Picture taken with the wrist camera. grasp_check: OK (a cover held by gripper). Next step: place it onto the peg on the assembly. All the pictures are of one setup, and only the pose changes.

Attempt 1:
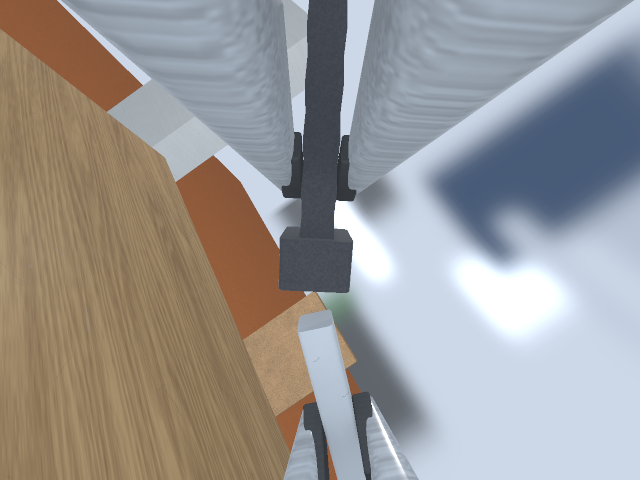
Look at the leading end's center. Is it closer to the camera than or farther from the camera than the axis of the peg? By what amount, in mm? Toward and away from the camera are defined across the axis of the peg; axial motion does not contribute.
3 mm farther
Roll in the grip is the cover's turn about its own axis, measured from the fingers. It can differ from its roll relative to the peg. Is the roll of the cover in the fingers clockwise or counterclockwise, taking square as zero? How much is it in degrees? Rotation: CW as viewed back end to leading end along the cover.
0°
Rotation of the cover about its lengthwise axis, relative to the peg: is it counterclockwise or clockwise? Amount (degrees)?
0°
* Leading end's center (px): (314, 279)

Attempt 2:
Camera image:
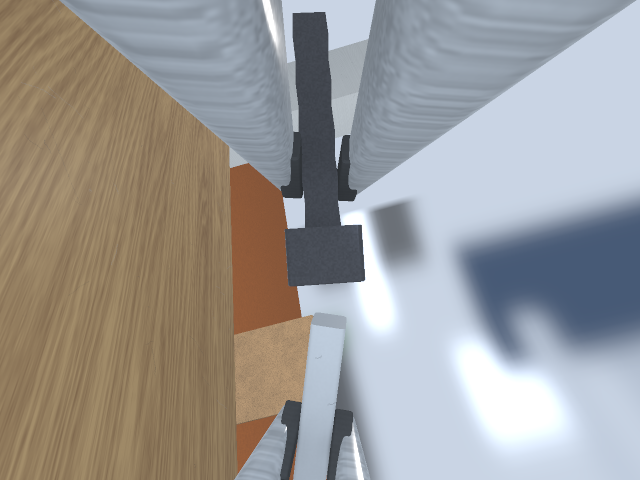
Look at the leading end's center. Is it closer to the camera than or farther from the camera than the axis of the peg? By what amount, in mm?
6 mm closer
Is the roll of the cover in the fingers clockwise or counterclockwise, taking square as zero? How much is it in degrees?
0°
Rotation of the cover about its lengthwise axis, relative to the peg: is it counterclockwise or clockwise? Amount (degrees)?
8° counterclockwise
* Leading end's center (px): (325, 279)

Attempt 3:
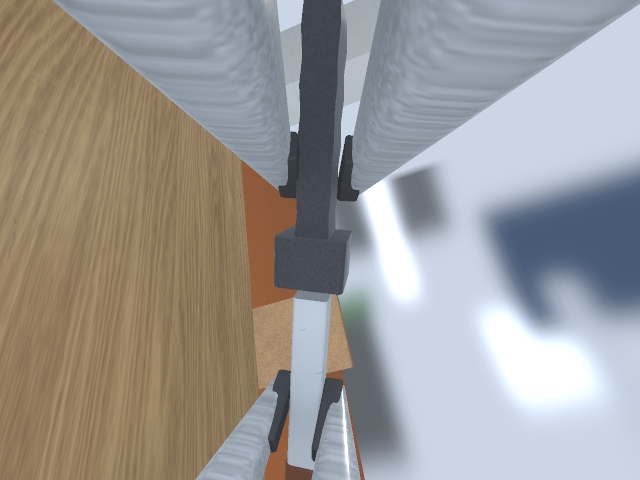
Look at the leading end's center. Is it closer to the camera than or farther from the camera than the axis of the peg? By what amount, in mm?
0 mm
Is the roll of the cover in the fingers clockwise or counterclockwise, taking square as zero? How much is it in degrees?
11° clockwise
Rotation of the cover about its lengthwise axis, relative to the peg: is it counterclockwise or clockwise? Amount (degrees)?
0°
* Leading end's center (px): (314, 279)

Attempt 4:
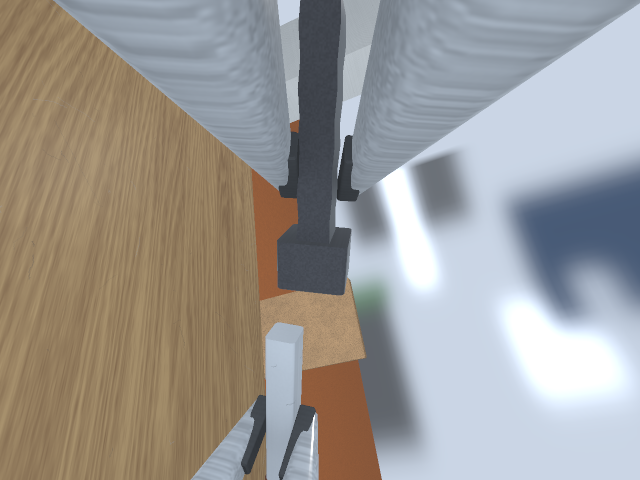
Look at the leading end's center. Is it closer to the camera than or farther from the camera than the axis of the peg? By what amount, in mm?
1 mm closer
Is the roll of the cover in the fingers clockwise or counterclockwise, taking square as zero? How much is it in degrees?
9° clockwise
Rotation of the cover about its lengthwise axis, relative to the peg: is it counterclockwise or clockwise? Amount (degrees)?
5° counterclockwise
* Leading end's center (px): (315, 277)

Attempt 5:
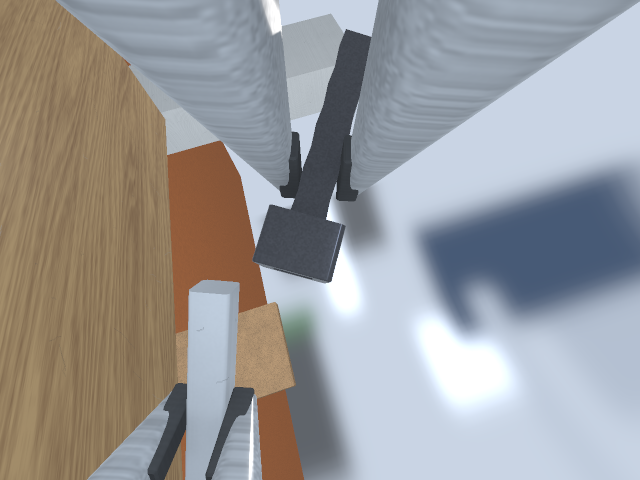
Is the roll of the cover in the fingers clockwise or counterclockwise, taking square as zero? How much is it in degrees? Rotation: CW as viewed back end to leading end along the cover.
2° counterclockwise
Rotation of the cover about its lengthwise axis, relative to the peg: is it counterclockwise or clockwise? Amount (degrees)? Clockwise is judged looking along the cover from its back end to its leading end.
0°
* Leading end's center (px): (292, 273)

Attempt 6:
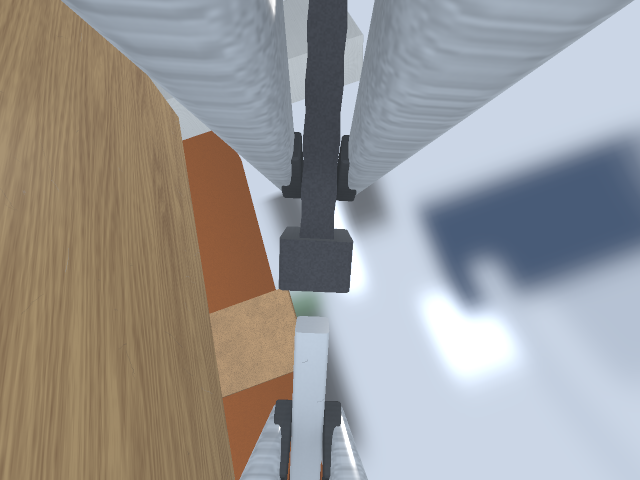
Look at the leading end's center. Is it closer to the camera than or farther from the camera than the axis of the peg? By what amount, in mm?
0 mm
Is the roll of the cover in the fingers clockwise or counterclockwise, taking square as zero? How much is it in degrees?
0°
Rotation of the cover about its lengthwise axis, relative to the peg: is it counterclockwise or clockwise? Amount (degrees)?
0°
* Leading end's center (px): (314, 279)

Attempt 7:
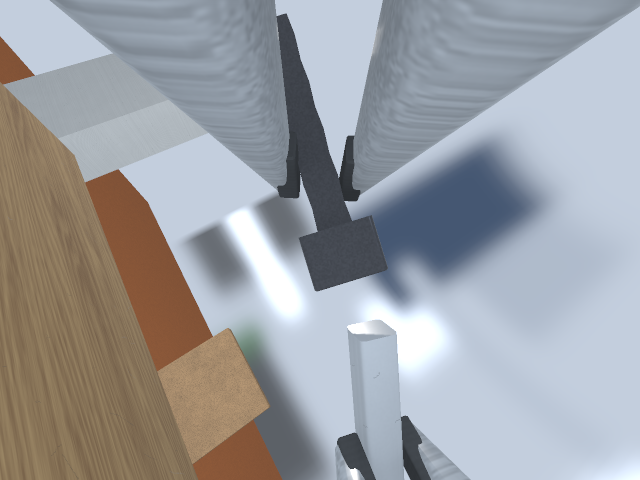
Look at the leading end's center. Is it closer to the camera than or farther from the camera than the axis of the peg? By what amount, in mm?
7 mm farther
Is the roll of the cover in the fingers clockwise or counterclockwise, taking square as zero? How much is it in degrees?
2° clockwise
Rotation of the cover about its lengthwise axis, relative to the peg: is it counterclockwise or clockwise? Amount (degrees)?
16° clockwise
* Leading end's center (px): (349, 276)

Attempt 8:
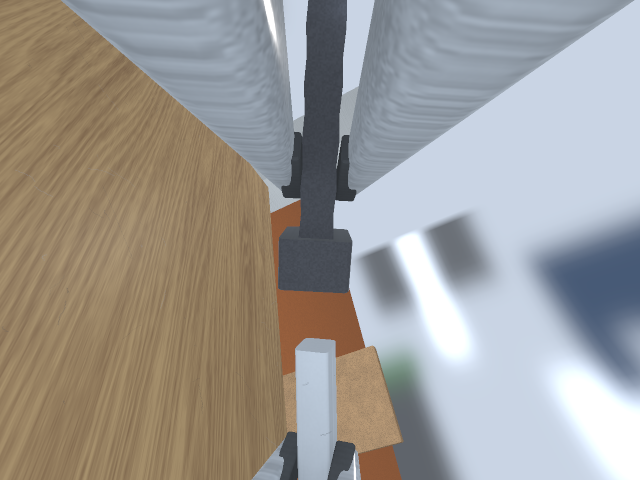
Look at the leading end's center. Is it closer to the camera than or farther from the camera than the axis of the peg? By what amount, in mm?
0 mm
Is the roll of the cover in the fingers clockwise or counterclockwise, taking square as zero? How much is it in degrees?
1° clockwise
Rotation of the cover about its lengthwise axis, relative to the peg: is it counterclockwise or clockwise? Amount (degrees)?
17° counterclockwise
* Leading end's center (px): (314, 279)
